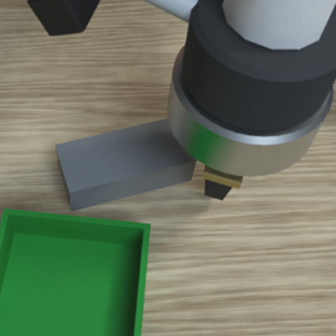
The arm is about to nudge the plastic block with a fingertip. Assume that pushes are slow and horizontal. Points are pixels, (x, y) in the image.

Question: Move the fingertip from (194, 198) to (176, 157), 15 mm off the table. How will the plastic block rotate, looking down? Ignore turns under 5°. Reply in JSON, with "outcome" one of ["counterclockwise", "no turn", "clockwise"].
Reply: {"outcome": "counterclockwise"}
